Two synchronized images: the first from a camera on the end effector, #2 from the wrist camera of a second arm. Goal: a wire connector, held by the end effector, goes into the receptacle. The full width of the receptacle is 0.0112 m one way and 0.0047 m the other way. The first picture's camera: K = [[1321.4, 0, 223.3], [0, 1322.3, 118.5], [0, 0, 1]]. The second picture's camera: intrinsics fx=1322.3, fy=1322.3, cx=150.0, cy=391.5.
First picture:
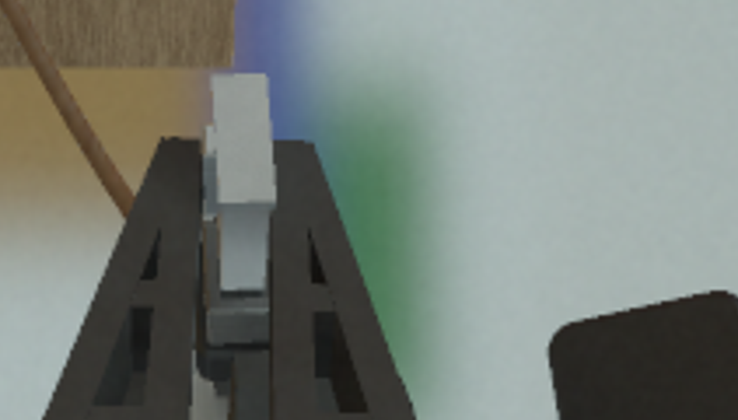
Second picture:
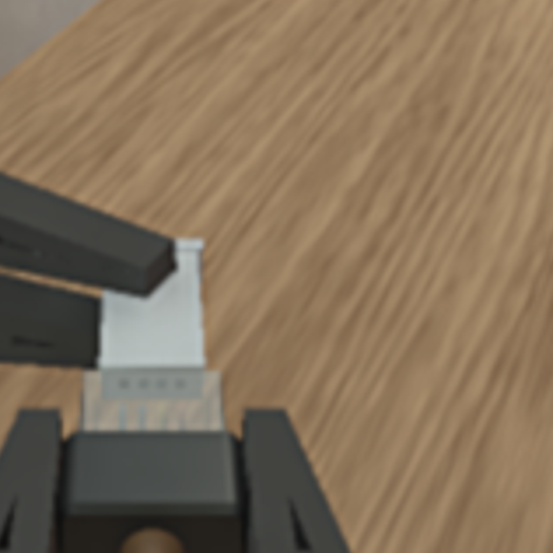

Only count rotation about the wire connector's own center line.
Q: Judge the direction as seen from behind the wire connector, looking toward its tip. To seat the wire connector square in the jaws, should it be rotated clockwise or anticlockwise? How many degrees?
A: Clockwise, 5 degrees
